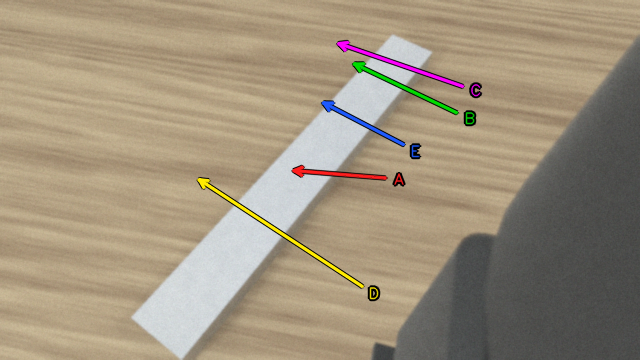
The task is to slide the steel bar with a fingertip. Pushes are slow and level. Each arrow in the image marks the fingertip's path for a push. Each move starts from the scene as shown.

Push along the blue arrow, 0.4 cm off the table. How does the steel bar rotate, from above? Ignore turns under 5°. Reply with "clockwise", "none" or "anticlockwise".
anticlockwise

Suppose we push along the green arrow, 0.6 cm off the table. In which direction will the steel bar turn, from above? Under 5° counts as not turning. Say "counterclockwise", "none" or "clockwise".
counterclockwise

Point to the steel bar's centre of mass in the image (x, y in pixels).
[312, 164]

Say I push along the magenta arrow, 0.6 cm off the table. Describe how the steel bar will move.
It slides, and turns counterclockwise by about 30° (seen from above).
